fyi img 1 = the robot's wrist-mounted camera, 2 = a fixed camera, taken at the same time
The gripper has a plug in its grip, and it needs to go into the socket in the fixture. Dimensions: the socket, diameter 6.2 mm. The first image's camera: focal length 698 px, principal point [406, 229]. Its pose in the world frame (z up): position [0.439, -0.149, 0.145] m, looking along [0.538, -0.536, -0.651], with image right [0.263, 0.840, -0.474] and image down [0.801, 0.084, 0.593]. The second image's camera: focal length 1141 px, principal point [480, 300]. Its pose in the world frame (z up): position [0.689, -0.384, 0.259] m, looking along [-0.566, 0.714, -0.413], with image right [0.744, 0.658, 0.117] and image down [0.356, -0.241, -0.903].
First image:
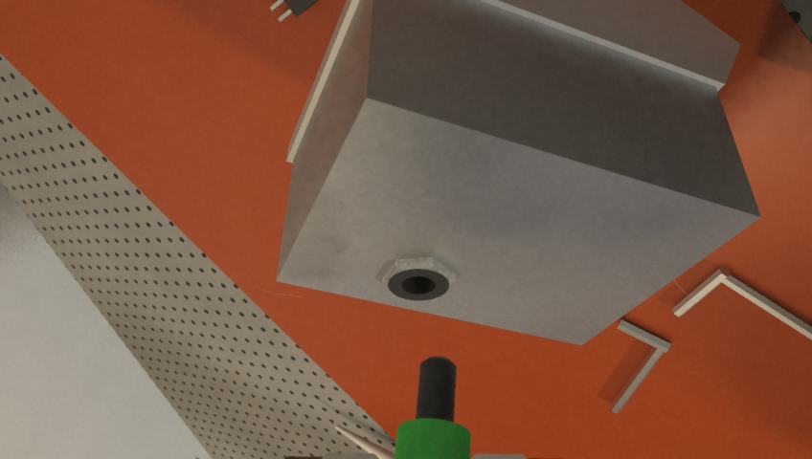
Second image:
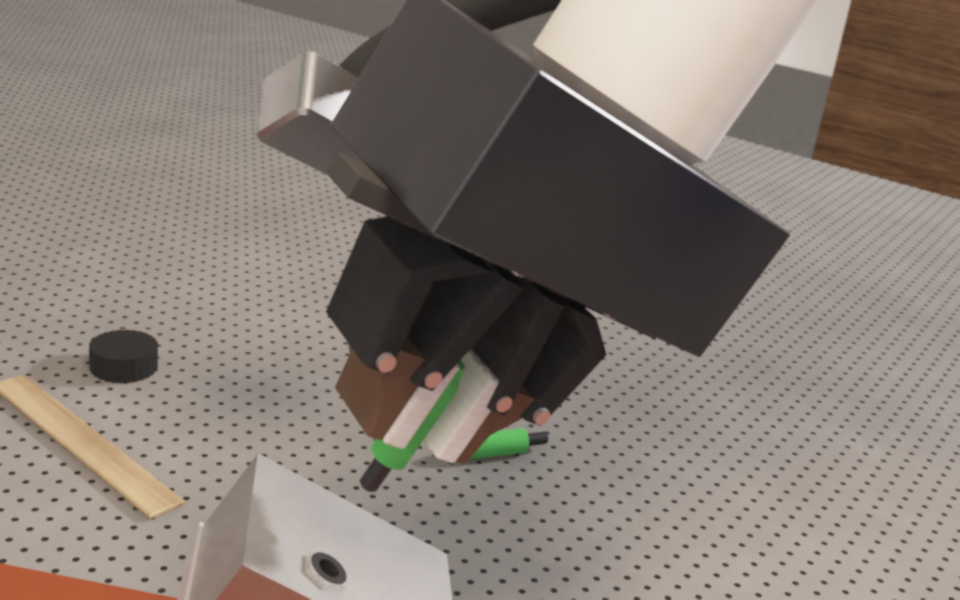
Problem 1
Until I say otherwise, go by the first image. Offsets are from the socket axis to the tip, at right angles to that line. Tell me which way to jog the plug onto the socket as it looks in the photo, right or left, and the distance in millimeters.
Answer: Left, 3.3 millimeters
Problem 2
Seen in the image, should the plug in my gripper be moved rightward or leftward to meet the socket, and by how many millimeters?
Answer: Leftward, 3.3 mm
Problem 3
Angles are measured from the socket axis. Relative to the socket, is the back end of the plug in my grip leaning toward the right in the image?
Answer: No
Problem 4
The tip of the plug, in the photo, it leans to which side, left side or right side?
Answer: right
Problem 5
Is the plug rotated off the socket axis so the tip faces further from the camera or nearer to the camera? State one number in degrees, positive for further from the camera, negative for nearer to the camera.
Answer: 1
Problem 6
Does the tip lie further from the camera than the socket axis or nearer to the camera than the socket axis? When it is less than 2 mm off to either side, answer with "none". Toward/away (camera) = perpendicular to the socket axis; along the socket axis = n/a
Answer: nearer
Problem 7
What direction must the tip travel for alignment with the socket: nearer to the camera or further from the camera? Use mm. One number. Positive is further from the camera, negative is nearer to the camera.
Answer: 11.1
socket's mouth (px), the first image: [418, 285]
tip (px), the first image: [438, 361]
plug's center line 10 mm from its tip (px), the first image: [434, 425]
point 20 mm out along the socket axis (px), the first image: [418, 390]
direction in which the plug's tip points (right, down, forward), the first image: [0.09, -0.80, 0.59]
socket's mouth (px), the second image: [328, 568]
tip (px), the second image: [367, 486]
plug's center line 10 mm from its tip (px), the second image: [386, 459]
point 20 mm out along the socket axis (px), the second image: [372, 515]
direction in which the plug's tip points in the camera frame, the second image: [-0.53, 0.78, 0.32]
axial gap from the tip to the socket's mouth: 20.0 mm
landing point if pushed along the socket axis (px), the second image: [325, 539]
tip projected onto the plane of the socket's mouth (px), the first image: [437, 251]
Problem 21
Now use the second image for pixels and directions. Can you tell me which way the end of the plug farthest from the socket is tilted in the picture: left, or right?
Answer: Left
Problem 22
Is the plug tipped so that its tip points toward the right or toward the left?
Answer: Its tip points toward the right.
